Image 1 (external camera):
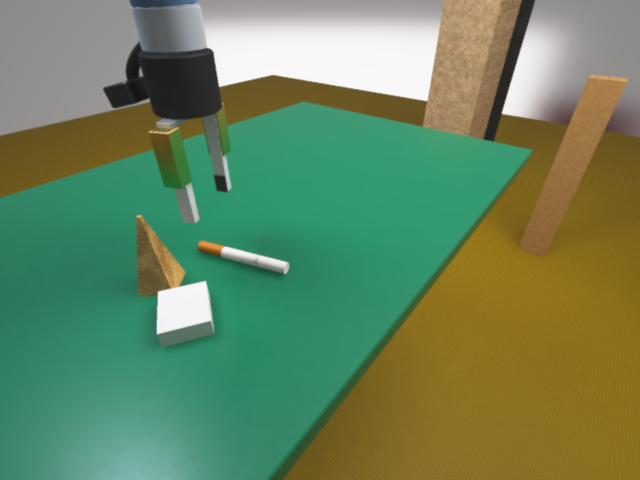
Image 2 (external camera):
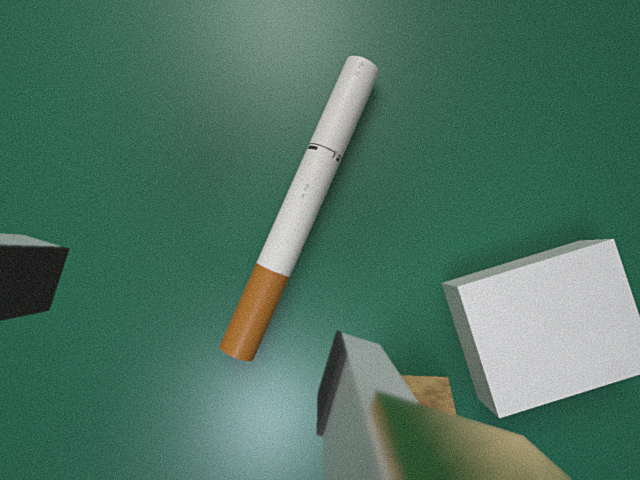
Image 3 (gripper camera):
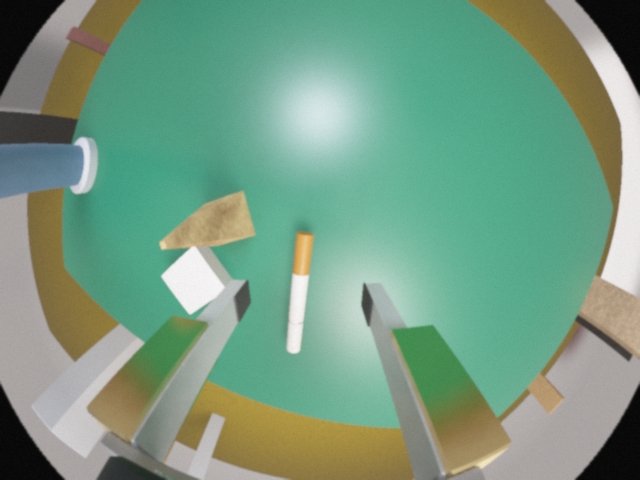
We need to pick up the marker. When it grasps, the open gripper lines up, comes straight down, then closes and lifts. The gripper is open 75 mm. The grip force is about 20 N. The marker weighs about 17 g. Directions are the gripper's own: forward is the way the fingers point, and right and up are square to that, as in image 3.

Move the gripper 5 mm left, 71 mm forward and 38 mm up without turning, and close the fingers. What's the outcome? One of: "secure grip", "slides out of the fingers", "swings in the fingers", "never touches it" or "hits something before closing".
never touches it

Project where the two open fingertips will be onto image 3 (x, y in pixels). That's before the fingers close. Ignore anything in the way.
(265, 220) and (345, 220)

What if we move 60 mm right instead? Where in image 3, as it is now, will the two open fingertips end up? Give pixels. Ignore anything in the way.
(339, 294) and (440, 290)

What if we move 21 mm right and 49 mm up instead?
(277, 218) and (400, 220)
